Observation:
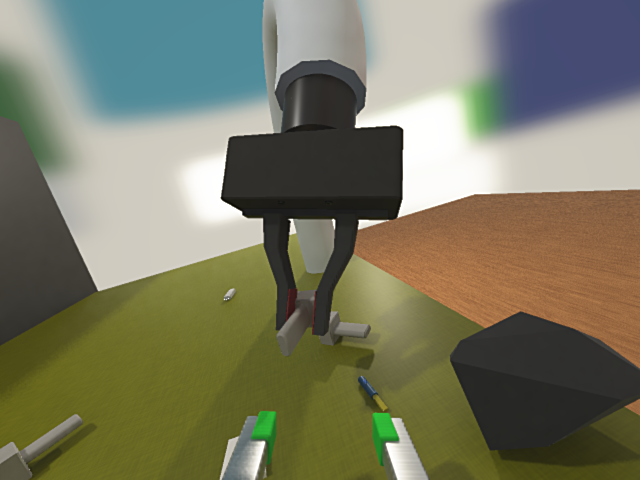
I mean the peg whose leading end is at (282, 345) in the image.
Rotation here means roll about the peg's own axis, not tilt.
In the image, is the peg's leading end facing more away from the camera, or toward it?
toward
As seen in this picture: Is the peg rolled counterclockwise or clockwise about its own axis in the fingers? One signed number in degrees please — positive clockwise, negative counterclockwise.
-13.0
